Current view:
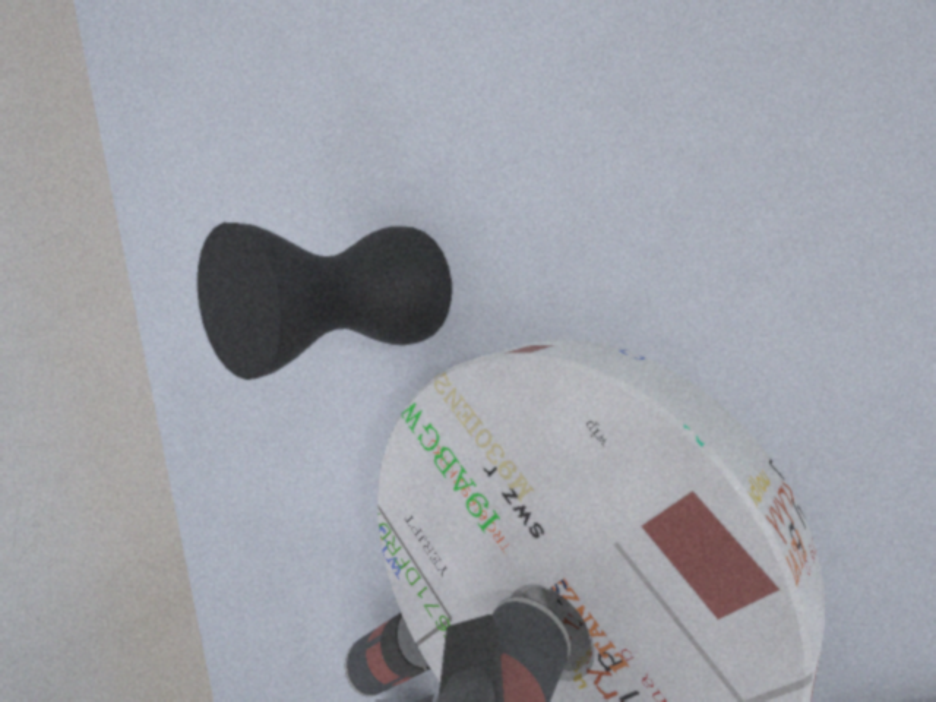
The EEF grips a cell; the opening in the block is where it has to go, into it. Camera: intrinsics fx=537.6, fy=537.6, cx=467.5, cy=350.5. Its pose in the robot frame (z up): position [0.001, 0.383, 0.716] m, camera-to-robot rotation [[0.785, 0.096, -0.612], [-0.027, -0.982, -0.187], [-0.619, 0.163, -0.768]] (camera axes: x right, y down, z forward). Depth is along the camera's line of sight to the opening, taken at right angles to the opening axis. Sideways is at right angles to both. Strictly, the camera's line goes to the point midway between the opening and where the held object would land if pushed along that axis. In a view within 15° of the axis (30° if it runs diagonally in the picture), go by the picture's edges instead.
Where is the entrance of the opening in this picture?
(548, 632)

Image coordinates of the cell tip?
(531, 632)

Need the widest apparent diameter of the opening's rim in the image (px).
96 px

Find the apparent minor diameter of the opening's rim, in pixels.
60 px

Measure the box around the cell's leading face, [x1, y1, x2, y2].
[493, 595, 570, 668]

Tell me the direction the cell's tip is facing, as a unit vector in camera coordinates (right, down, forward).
[0.46, -0.24, 0.86]

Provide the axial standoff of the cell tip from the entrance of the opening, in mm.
3 mm

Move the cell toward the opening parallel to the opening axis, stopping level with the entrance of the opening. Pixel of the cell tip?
(535, 627)

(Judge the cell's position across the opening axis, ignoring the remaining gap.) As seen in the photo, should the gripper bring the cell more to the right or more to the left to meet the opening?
It should bring it more to the right.

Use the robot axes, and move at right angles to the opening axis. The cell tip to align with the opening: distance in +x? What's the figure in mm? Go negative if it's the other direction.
+5

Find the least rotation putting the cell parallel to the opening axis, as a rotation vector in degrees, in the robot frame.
[-4, -11, 0]

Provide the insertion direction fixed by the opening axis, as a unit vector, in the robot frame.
[0.00, 0.00, -1.00]

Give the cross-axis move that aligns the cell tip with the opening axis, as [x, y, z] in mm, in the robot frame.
[4.8, 0.7, 0.0]

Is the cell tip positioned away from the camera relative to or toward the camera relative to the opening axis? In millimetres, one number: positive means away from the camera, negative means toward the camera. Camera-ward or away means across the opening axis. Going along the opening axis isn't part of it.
+3

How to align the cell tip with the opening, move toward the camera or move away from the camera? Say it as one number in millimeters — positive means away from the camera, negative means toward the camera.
-3

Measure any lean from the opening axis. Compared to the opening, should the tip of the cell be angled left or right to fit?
Right.

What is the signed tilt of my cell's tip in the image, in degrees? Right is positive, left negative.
-11°
